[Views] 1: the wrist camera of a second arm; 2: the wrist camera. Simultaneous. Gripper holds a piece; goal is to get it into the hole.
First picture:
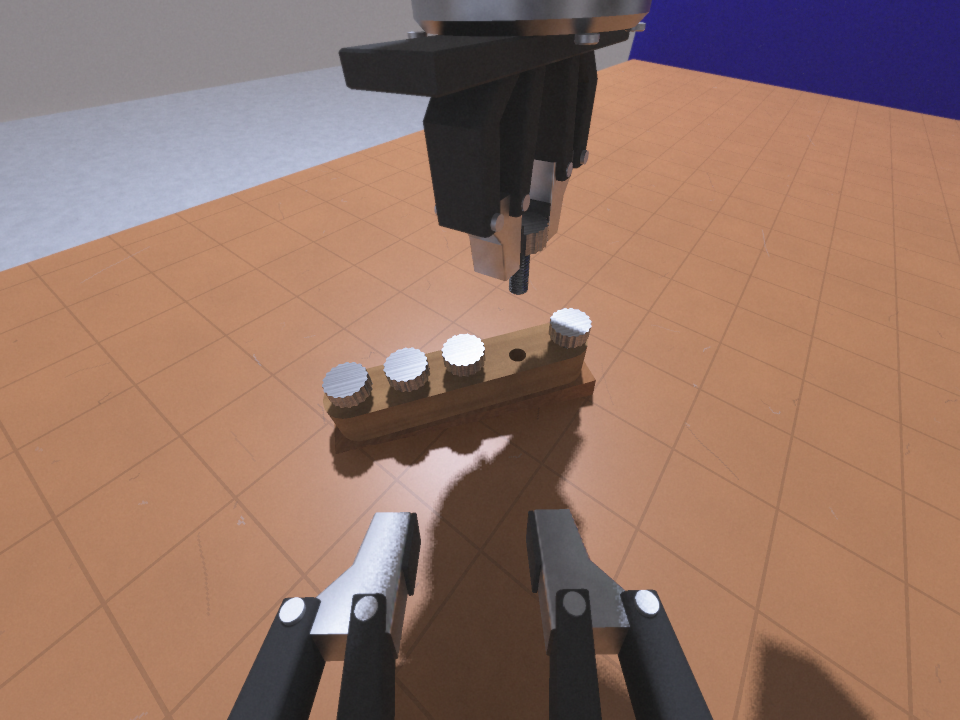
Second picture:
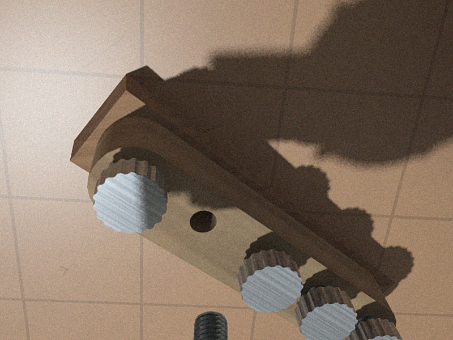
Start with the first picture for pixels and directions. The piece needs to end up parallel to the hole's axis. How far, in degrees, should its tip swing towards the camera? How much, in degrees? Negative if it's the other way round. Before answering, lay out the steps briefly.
If it were straight, the piece would be seen about 50° from end-on
It's seen about 56° from end-on
Its rear end leans 56 - 50 = 6° away from the camera, so its tip points towards the camera
=> -6

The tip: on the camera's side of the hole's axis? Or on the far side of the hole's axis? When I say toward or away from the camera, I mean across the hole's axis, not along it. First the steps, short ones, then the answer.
The first picture: tip at (518, 289), hole at (517, 354)
The second picture: tip at (210, 321), hole at (203, 221)
Let g be the gap along the axis, d the offset away from the first picture's camera, and s the offset to the right in the first picture
s ≈ -0.5 mm
In the first picture it looks 26.3 mm out along the axis: 0.65 g + 0.76 d = 26.3
In the second picture it looks -1.0 mm across the axis (right is positive): -0.92 d - 0.4 s = -1.0
Solving: g = 38.9 mm, d = 1.3 mm
=> Far side

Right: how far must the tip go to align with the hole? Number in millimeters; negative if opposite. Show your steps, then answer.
Tip at (518, 289), hole at (517, 354)
Gap along the axis ≈ 39.1 mm
Pushed straight in, it lands at (516, 352)
Its miss has a component of 1.0 px left
Scale that way ≈ 2.07 px/mm
Offset = 1.0 / 2.07 = 0.5 mm
=> 0.5
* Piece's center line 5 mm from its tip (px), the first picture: (518, 279)
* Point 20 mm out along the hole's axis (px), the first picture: (518, 325)
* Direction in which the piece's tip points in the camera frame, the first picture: [0.03, 0.71, 0.71]
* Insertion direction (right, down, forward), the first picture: [0.05, 0.64, 0.77]
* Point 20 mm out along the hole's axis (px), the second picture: (208, 265)
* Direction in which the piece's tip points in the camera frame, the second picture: [-0.02, -0.52, 0.85]
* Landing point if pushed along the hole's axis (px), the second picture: (200, 224)
